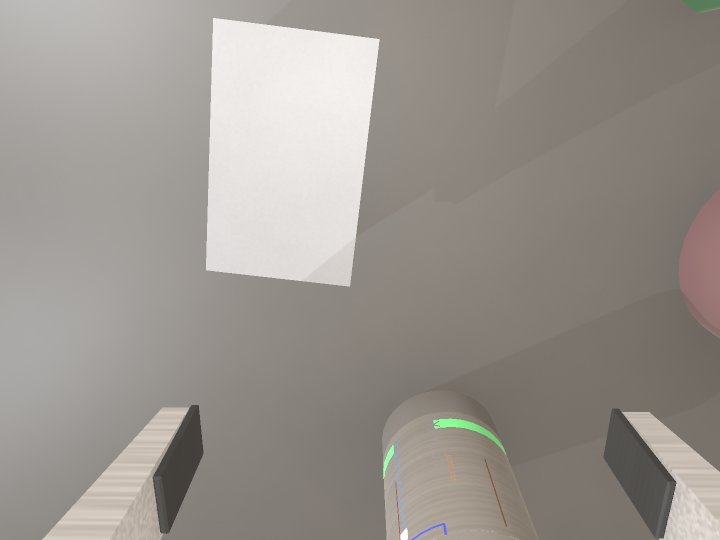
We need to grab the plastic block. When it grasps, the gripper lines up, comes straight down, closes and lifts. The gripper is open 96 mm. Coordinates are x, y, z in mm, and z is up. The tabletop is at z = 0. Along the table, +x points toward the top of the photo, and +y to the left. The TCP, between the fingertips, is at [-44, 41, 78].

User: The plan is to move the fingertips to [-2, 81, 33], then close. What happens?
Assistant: It's held firmly, and lifts cleanly.

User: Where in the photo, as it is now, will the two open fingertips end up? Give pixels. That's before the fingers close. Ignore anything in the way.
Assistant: [95, 211] and [425, 213]

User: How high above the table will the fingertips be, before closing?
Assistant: 33 mm
